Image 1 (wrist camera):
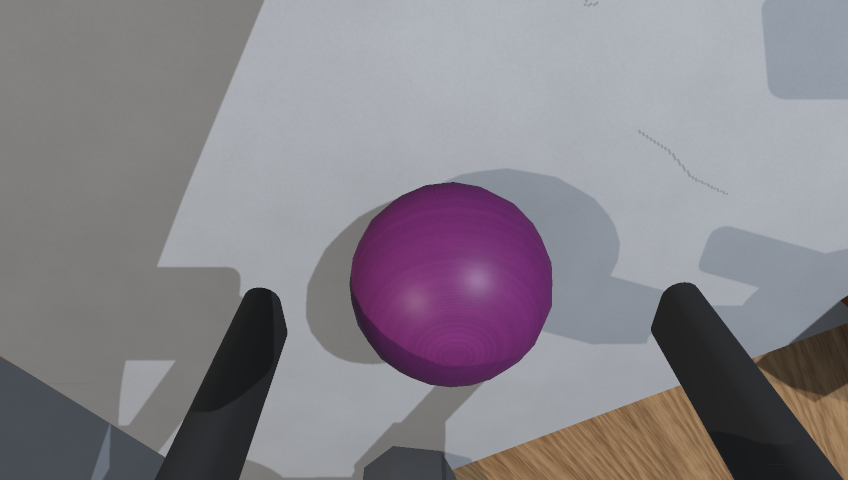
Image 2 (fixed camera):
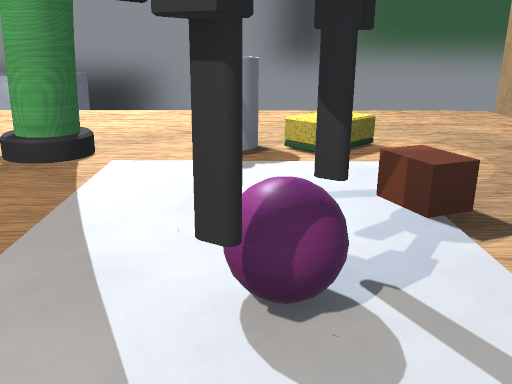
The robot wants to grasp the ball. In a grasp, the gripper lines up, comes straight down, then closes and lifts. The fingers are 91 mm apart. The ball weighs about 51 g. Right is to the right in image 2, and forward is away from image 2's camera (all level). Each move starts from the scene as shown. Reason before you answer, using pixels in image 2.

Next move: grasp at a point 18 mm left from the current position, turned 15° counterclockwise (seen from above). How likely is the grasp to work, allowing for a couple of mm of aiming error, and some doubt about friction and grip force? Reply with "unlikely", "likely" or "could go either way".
Open fingertips: [205, 241] and [271, 176]
Their height above the table: 42 mm
Way in: clear.
The fingers overlap it by 11 mm from their tips.
They meet a corner or a slope.
That's too steep for friction to hold.
Answer: unlikely

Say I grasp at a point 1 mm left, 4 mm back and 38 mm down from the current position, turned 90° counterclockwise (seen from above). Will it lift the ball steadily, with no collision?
Open fingertips: [201, 261] and [381, 313]
Their height above the table: 5 mm
Way in: clear.
The fingers overlap it by 50 mm from their tips.
Width at the pads: 54 mm
Once gripped, the pads press on it head-on.
Weight: about 51 g
Center of mass: [285, 239], 0 mm horizontally from the middle of where it's gripped
The pads can hold that.
Answer: Yes.

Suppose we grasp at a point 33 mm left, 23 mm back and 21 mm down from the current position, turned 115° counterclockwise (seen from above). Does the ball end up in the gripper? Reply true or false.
Open fingertips: [95, 263] and [318, 275]
Their height above the table: 21 mm
Way in: a finger hits the ball at [322, 214].
Answer: false

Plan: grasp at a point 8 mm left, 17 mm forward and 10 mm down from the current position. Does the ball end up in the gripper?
Open fingertips: [207, 242] and [307, 188]
Their height above the table: 32 mm
Way in: clear.
The fingers overlap it by 20 mm from their tips.
They meet a corner or a slope.
That's too steep for friction to hold.
Answer: No.

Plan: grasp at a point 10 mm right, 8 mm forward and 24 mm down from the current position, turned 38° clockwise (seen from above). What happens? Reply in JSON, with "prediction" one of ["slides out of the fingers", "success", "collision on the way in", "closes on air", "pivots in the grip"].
Open fingertips: [209, 259] and [386, 233]
Their height above the table: 19 mm
Way in: clear.
The fingers overlap it by 36 mm from their tips.
Width at the pads: 52 mm
Once gripped, the pads press on it about 10° from head-on.
Weight: about 51 g
Center of mass: [285, 239], 9 mm horizontally from the middle of where it's gripped
The pads can hold that.
Answer: {"prediction": "success"}
